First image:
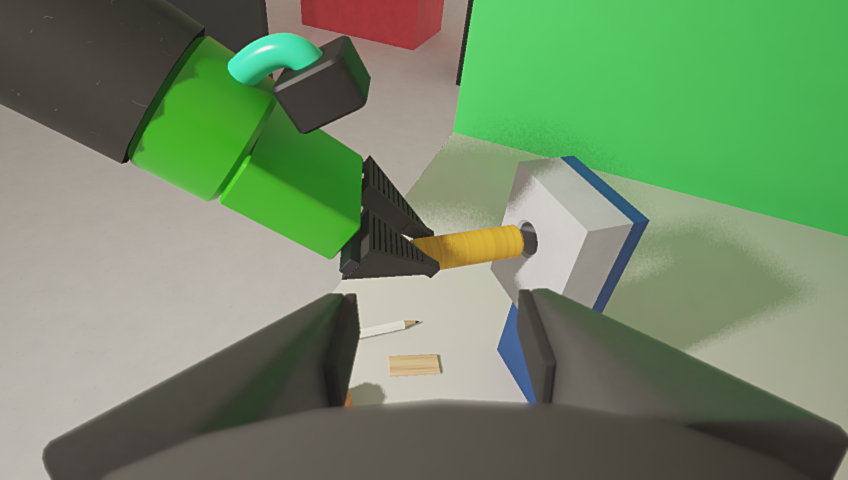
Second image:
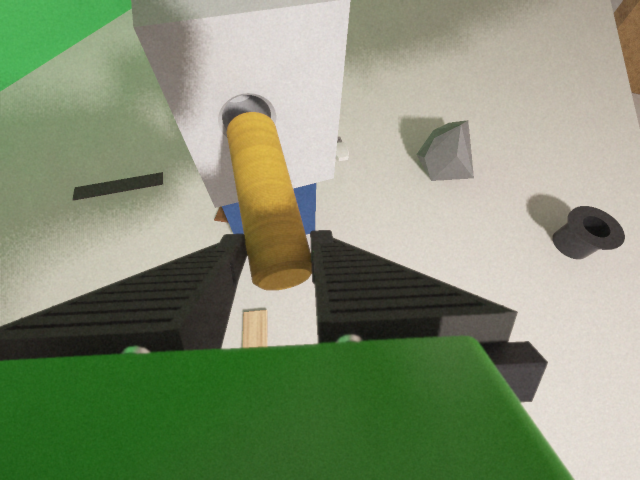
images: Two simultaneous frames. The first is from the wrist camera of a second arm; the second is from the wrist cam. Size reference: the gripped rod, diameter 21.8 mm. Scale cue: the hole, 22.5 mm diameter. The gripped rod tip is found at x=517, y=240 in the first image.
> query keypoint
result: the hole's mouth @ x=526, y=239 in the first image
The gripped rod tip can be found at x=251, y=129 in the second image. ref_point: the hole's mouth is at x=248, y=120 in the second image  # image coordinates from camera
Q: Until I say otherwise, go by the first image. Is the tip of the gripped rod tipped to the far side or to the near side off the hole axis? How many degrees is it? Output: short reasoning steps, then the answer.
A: Tip at x=517, y=240
50 mm back along its center line: x=445, y=251
If it were straight, that would be at x=448, y=252
The difference has a component of 2.8 px to the far side
At about 0.61 px/mm, that's 2.8 / 0.61 = 4.6 mm
Its back end leans asin(4.6 / 50) = 5° that way, so its tip points to the near side
Answer: 5° to the near side
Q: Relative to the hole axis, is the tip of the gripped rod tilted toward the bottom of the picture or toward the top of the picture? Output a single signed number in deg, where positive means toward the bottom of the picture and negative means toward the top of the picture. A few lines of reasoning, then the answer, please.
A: Tip at x=517, y=240
50 mm back along its center line: x=445, y=251
If it were straight, that would be at x=448, y=252
The difference has a component of 1.2 px toward the top of the picture
At about 1.59 px/mm, that's 1.2 / 1.59 = 0.8 mm
Its back end leans asin(0.8 / 50) = 1° that way, so its tip points toward the bottom of the picture
Answer: 1
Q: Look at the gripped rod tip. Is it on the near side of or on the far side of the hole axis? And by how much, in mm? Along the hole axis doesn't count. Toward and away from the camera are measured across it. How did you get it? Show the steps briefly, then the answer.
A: The first image: tip at x=517, y=240, hole at x=526, y=239
The second image: tip at x=251, y=129, hole at x=248, y=120
Let g be the gap along the axis, d the offset away from the first image's camera, and s the offset downward in the first image
s ≈ -0.2 mm
In the first image it looks 5.8 mm out along the axis: 0.85 g + 0.53 d = 5.8
In the second image it looks 0.0 mm across the axis (right is positive): -0.79 d + 0.61 s = 0.0
Solving: g = 6.9 mm, d = -0.2 mm
Answer: 0.2 mm to the near side
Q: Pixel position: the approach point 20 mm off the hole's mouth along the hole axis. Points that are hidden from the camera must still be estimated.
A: x=500, y=243
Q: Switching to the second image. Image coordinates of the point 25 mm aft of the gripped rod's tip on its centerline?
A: x=260, y=172
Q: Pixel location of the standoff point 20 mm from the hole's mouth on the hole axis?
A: x=258, y=149
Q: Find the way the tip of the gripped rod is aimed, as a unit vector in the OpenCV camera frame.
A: [-0.26, -0.86, 0.44]
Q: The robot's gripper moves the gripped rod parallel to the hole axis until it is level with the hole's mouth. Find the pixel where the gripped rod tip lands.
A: x=248, y=120
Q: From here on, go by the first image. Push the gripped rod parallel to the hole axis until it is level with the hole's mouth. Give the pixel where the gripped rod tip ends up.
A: x=526, y=238
